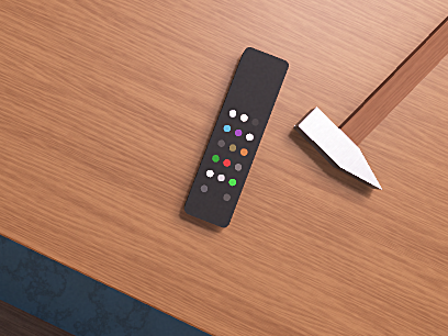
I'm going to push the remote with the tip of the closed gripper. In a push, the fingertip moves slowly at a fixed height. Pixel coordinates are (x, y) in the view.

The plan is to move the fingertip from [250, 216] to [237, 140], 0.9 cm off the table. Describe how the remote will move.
It slides, and turns clockwise by about 15° (seen from above).
